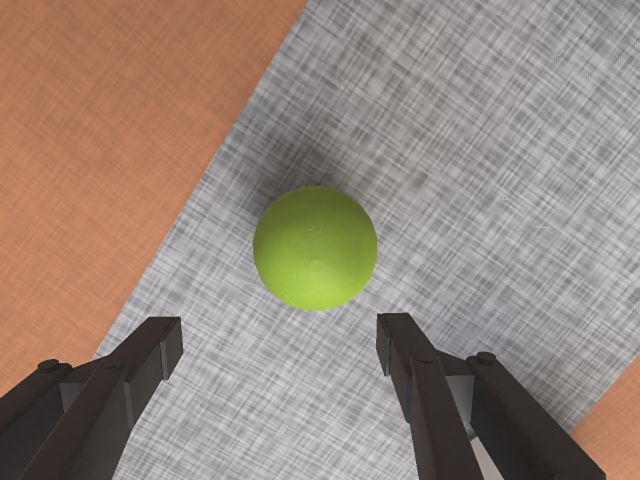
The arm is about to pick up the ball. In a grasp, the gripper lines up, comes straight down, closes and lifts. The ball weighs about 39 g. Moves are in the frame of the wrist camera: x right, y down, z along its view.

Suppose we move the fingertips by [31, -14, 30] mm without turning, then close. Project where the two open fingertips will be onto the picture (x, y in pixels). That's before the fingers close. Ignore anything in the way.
[285, 281] and [445, 279]

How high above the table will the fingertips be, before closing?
34 mm

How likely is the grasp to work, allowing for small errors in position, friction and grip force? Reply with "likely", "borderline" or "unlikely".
unlikely
